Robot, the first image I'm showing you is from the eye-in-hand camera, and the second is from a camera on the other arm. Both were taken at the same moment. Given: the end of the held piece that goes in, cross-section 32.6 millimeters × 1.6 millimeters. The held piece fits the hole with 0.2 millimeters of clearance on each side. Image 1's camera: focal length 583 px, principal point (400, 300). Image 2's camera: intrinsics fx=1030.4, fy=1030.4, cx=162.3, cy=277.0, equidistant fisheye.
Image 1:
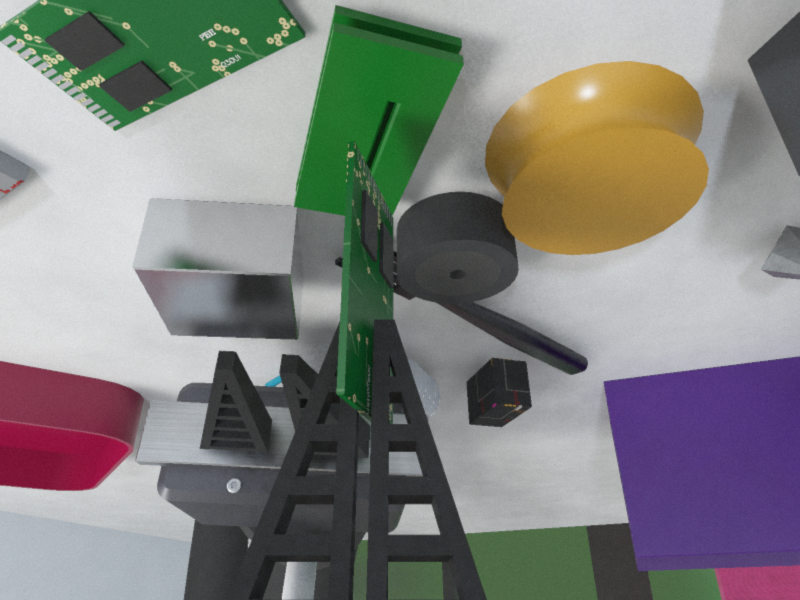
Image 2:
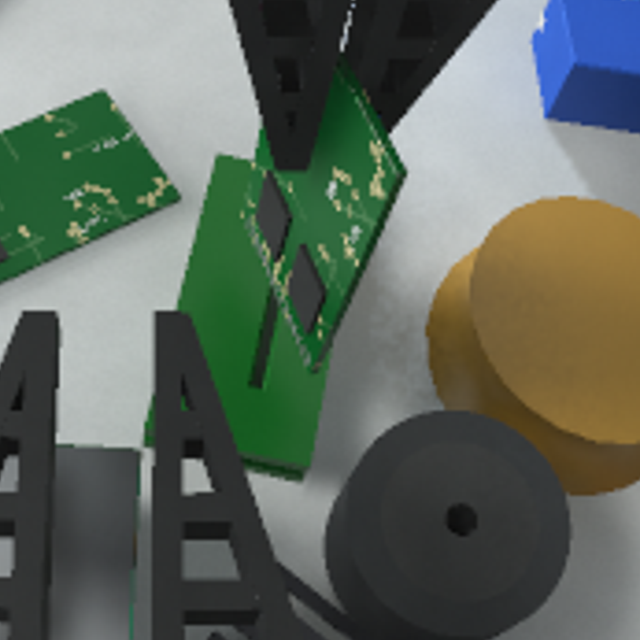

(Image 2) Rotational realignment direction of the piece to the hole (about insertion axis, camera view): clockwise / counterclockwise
clockwise
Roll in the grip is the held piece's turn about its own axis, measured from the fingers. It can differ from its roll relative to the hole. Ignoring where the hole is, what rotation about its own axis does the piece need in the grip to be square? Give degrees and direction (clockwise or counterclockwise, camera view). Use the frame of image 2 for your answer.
16° clockwise
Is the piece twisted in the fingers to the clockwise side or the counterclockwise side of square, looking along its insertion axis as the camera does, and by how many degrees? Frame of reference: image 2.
the counterclockwise side, 16 degrees
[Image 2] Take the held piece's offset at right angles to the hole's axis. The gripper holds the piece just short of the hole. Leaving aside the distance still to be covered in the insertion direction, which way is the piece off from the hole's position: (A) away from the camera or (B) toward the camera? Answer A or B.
B
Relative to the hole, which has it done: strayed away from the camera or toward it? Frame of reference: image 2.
toward
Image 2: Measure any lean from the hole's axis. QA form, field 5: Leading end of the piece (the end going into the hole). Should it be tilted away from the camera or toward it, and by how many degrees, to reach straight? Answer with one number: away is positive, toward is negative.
-3°
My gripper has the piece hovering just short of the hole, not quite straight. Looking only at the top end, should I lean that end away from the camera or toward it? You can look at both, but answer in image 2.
Away from the camera.
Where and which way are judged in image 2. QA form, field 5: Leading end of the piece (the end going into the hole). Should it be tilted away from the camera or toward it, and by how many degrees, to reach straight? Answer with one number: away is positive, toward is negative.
-3°
